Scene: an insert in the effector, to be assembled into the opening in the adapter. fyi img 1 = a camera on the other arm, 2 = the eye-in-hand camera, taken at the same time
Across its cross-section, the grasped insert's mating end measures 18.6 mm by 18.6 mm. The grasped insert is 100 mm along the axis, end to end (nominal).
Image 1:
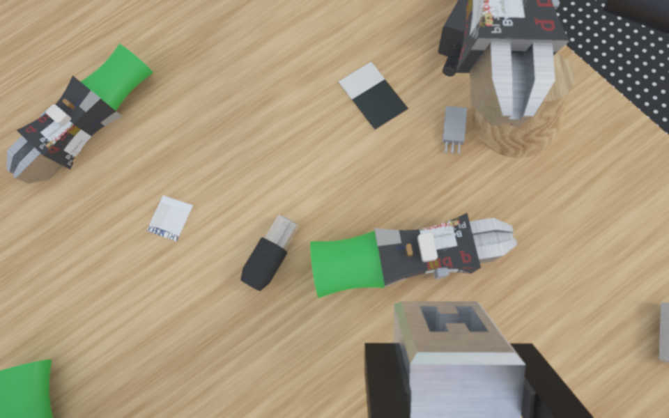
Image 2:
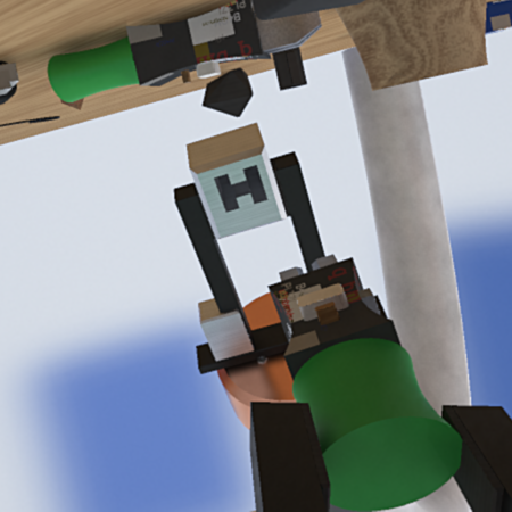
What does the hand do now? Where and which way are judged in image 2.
Tilt the insert's back end 20° away from the camera, pivoting on its tip. Twist it 2° clockwise, as seen from its back end. Shift the insert 16 mm left and 2 mm away from the camera. Then slide it straight in.
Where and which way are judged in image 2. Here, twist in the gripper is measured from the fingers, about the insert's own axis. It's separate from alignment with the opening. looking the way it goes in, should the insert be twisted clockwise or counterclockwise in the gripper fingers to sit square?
clockwise
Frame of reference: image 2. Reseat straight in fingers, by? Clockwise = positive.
+21°
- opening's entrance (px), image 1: (451, 318)
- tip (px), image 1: (511, 120)
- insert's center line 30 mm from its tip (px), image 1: (506, 32)
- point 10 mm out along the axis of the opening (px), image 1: (453, 290)
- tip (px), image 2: (310, 278)
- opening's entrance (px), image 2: (241, 189)
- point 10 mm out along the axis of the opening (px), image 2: (244, 202)
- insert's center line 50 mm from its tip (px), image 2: (338, 346)
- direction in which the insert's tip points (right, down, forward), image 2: [0.04, -0.19, 0.98]
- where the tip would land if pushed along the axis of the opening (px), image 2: (276, 175)
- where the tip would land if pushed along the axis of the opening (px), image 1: (496, 316)
